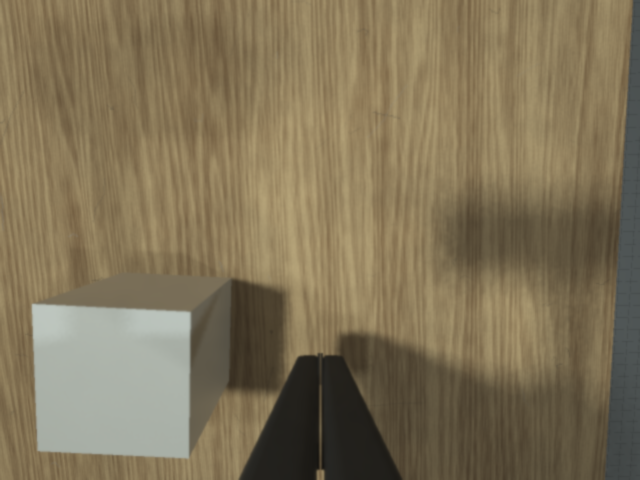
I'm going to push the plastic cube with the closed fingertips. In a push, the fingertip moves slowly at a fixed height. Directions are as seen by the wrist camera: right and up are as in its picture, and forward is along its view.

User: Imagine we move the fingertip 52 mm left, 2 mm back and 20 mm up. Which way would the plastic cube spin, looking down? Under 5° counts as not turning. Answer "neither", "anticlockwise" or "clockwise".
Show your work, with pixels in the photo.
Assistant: The push goes from [320, 364] to [173, 311].
In the photo, it goes mostly left.
The center of mass is at [150, 350]. Projected to the push's height, it's at [144, 355].
The push's line passes above the center of mass.
Pushing left, above the center of mass, turns it counterclockwise.
Answer: anticlockwise

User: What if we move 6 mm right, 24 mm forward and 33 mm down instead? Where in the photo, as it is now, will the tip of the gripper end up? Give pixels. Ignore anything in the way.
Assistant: [333, 421]

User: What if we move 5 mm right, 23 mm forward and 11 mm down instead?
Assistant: [333, 371]

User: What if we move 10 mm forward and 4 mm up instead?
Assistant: [320, 344]
